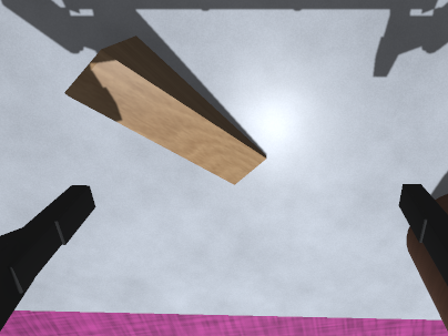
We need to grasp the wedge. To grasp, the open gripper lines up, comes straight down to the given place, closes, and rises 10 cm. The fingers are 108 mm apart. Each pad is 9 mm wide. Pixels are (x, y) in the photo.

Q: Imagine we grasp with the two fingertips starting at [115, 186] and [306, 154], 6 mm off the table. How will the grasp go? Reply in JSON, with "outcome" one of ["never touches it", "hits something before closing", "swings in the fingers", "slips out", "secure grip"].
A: {"outcome": "slips out"}
